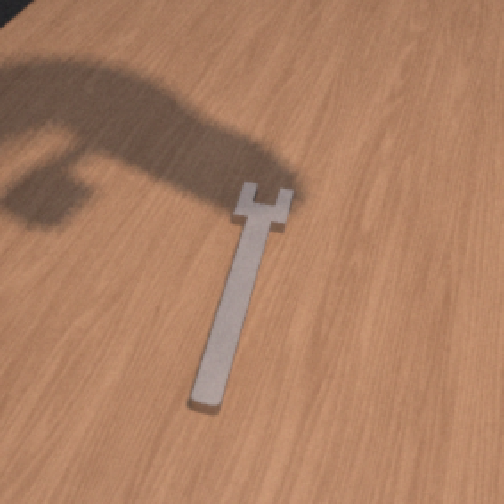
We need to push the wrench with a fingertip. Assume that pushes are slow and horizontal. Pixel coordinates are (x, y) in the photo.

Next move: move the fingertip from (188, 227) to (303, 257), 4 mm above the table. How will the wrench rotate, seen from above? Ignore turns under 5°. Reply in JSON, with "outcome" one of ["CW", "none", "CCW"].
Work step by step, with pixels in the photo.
In the photo, it goes mostly right.
The center of mass is at (243, 274).
The push's line passes above the center of mass.
Pushing right, above the center of mass, turns it clockwise.
Answer: {"outcome": "CW"}
